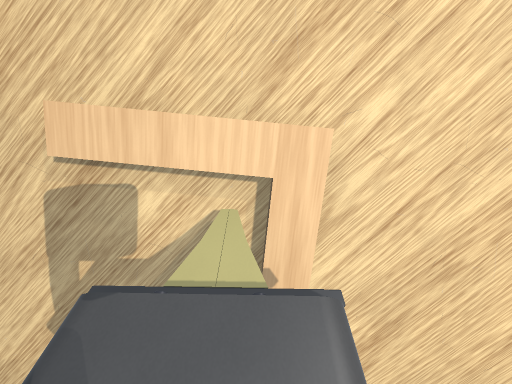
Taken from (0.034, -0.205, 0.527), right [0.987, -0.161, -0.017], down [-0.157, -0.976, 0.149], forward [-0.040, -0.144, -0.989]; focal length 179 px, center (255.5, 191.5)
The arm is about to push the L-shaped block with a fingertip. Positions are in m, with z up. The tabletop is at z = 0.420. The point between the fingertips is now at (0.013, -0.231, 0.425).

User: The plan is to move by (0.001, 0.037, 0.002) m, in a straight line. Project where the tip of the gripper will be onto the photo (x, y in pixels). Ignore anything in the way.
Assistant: (219, 150)

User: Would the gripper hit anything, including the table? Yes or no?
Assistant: Yes

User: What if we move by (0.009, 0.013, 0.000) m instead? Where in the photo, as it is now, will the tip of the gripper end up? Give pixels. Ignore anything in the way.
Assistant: (241, 188)
